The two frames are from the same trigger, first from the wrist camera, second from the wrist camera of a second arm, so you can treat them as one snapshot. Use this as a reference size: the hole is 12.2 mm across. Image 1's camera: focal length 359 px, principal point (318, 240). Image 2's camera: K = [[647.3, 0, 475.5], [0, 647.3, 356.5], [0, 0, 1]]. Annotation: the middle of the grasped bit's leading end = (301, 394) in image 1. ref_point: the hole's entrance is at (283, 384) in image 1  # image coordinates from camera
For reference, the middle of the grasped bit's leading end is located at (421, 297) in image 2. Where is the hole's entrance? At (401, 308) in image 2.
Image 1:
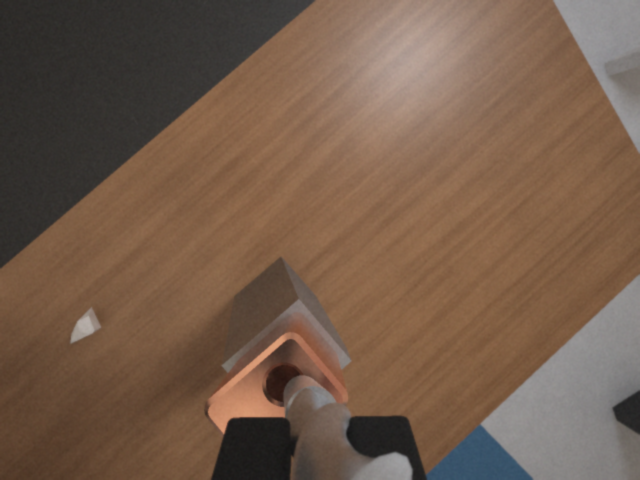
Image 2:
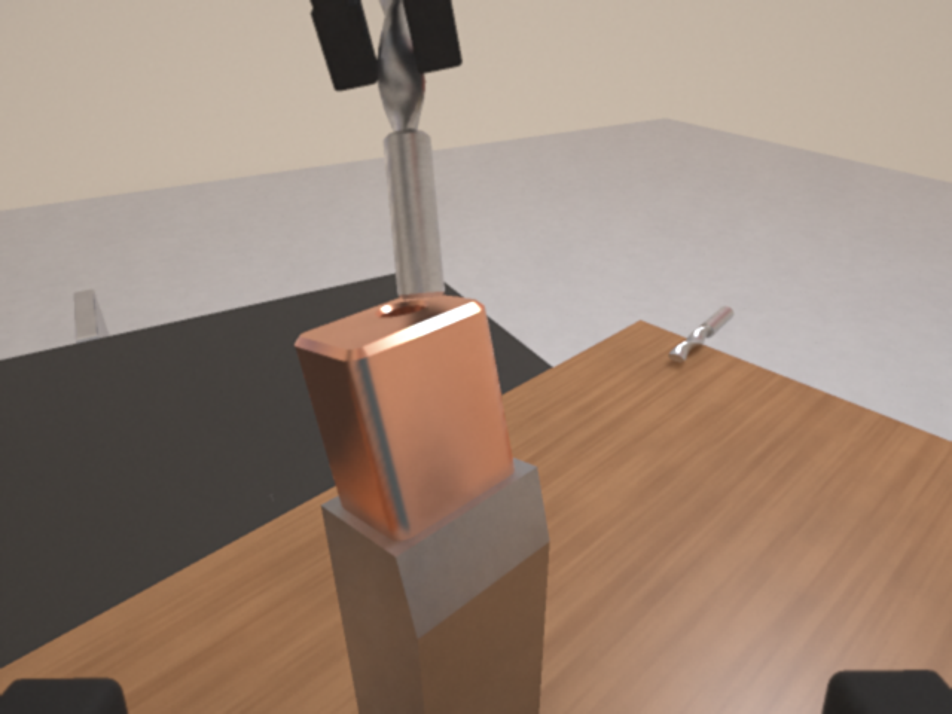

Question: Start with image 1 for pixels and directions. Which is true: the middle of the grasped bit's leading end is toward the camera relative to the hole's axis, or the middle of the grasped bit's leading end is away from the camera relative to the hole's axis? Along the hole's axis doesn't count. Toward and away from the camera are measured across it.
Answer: away
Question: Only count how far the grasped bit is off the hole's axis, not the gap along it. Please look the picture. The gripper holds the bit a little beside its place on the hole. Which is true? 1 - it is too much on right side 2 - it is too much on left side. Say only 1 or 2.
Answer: 1
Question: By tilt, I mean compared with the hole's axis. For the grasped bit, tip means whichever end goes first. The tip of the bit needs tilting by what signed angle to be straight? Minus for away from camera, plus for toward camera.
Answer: +15°
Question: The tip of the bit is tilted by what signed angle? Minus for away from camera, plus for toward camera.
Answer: -15°
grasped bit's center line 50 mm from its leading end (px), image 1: (317, 425)
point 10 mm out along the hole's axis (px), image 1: (281, 396)
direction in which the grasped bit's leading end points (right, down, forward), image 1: [-0.10, 0.29, 0.95]
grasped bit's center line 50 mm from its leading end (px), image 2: (402, 93)
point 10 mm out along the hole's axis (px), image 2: (393, 270)
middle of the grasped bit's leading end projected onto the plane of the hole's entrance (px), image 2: (423, 307)
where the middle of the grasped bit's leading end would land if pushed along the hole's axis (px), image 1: (302, 392)
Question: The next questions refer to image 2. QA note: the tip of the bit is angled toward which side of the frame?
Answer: Left
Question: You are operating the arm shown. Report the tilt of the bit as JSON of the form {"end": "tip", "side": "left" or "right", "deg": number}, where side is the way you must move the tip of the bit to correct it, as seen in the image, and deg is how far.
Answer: {"end": "tip", "side": "right", "deg": 7}
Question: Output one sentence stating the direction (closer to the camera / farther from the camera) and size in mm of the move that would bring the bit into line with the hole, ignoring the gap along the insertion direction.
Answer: Move it 3 mm farther from the camera.
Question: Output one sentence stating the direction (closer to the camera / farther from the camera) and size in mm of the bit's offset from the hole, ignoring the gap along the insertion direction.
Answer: The bit is 3 mm closer to the camera.
